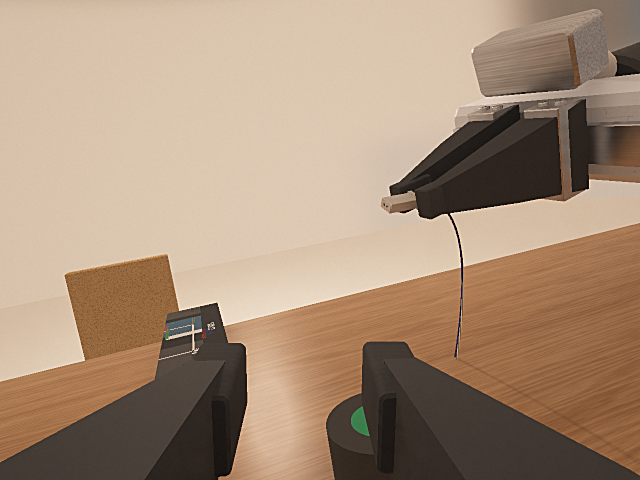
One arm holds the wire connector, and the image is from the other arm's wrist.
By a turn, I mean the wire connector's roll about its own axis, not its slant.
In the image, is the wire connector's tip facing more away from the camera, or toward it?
toward
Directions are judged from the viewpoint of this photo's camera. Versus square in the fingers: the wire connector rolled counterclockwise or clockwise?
clockwise
